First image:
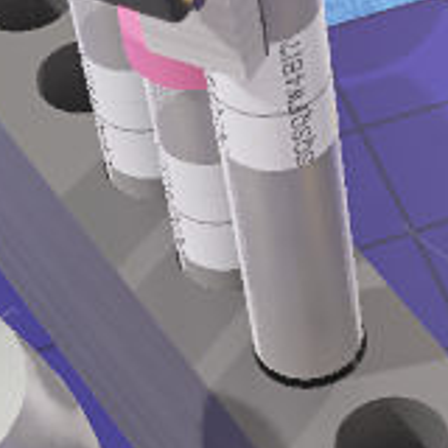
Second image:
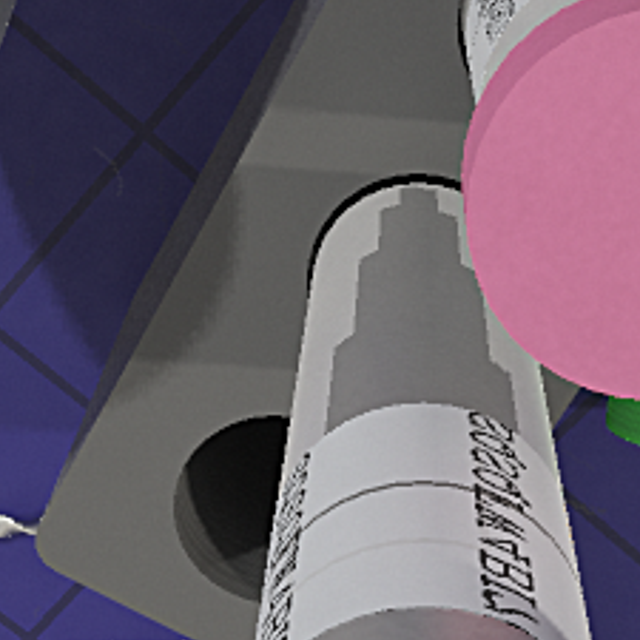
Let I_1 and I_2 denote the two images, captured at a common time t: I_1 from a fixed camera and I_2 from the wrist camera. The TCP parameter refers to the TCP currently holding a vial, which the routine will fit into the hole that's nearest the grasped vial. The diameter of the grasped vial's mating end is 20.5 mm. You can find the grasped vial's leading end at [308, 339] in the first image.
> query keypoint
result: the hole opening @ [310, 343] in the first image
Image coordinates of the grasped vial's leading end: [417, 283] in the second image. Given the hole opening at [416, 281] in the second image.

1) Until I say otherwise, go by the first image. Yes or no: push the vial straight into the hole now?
Yes. It's lined up and straight, so guide it straight in.
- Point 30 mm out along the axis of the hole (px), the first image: [295, 241]
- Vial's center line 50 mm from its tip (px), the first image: [282, 162]
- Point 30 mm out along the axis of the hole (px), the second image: [420, 388]
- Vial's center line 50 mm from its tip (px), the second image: [420, 487]
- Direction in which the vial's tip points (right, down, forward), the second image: [0.03, -0.41, 0.91]
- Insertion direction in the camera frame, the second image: [0.02, -0.41, 0.91]
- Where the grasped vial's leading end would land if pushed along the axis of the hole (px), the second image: [417, 279]
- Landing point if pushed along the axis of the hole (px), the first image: [309, 343]
